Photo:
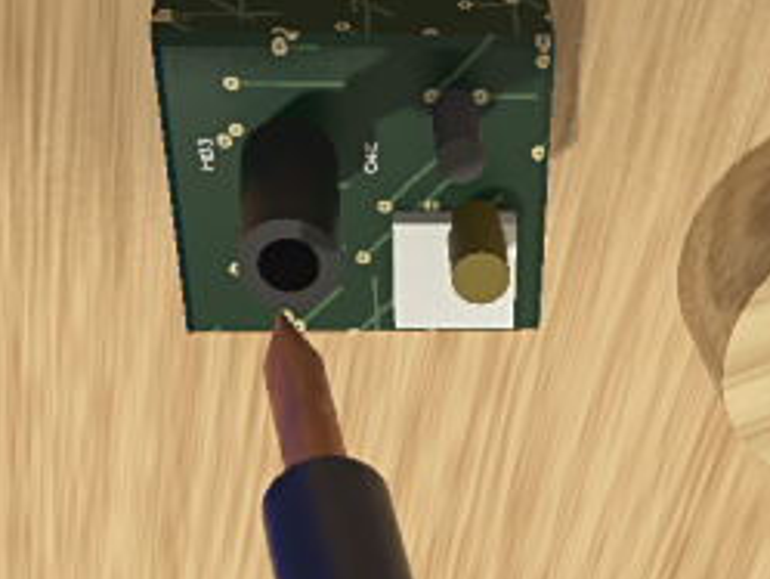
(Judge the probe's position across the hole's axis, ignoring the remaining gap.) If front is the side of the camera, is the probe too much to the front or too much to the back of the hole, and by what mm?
Too much to the front, 1 mm.
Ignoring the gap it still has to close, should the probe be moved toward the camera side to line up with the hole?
No
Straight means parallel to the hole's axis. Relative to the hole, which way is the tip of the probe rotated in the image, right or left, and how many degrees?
Left, 8 degrees
